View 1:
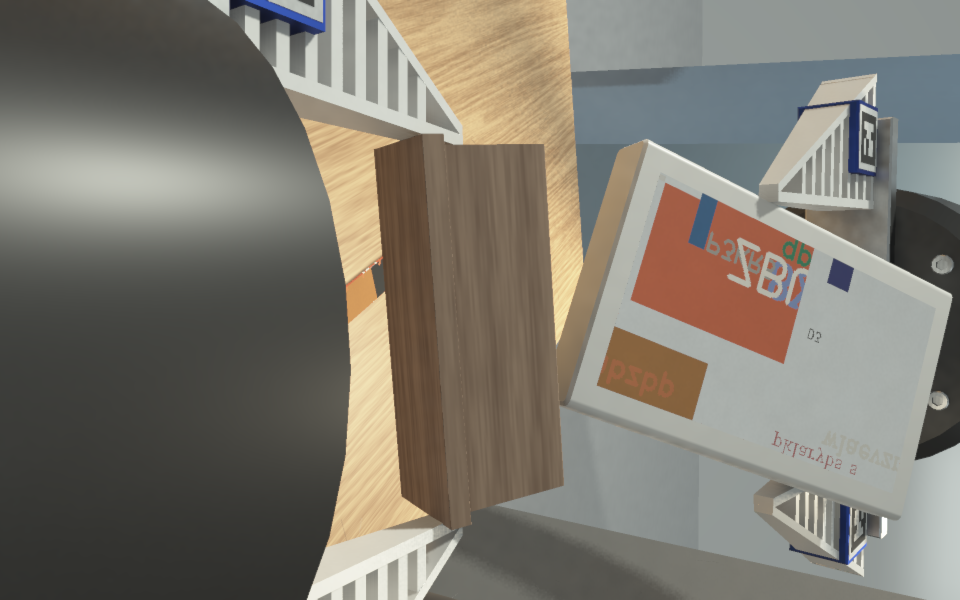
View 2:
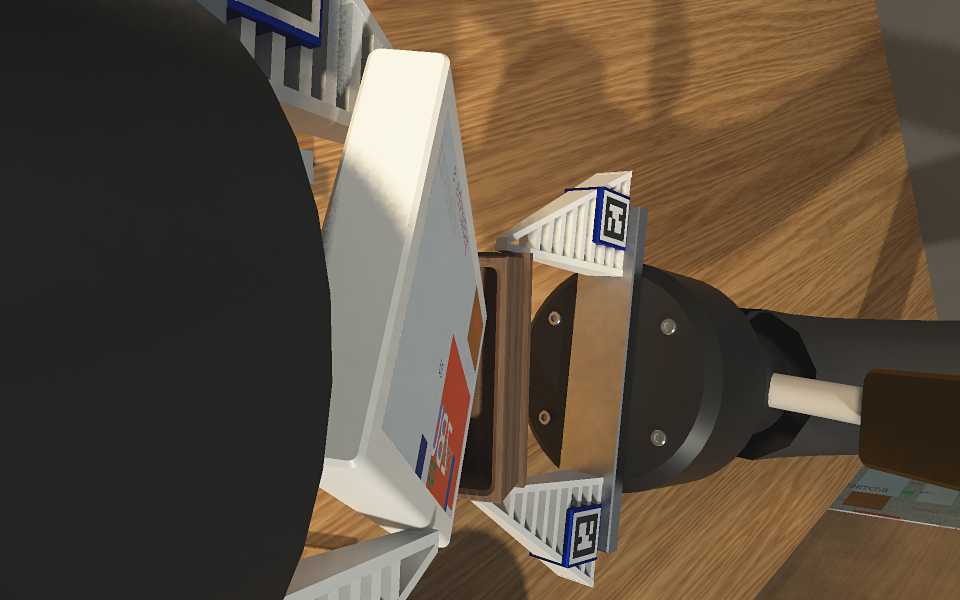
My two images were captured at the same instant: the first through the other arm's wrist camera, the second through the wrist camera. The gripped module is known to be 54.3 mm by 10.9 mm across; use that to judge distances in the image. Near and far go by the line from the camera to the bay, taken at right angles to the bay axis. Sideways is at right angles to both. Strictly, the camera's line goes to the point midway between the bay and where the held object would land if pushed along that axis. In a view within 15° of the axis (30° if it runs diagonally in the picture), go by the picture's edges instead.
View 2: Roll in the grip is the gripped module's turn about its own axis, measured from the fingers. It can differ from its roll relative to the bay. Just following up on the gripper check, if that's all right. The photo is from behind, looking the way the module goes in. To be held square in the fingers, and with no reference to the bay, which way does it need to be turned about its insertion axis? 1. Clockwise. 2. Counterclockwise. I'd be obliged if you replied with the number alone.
2
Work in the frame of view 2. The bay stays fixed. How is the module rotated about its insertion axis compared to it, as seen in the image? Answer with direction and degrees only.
clockwise 3 degrees
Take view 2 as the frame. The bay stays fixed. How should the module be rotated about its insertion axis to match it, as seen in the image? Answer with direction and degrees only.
counterclockwise 3 degrees
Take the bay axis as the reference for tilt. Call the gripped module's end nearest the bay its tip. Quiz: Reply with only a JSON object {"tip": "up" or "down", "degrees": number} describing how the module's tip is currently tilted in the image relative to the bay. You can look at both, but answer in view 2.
{"tip": "down", "degrees": 16}
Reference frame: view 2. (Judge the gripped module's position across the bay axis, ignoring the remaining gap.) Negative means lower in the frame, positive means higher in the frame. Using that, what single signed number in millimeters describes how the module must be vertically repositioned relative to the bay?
+5.6 mm
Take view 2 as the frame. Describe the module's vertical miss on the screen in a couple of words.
Too far down
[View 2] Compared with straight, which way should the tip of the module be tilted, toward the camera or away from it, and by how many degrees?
Toward the camera, 22°
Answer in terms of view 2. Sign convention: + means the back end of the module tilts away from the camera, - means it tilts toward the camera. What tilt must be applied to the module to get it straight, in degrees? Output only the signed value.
+22
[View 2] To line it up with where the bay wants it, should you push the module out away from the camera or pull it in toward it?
Pull in
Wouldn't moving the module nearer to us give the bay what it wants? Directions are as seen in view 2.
Yes
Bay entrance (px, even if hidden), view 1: (529, 315)
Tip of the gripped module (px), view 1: (593, 269)
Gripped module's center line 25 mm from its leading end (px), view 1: (693, 311)
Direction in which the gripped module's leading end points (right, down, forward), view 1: [-0.88, -0.34, -0.33]
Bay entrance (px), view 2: (470, 378)
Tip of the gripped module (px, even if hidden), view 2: (445, 419)
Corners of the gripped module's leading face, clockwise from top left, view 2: (445, 309), (484, 313), (446, 545), (401, 538)
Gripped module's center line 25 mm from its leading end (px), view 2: (432, 387)
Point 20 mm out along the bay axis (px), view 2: (445, 391)
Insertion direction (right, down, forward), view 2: [0.26, -0.03, 0.96]
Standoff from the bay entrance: 16.1 mm
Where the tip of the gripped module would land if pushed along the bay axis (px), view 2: (465, 407)
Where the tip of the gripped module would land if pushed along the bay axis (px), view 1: (524, 276)
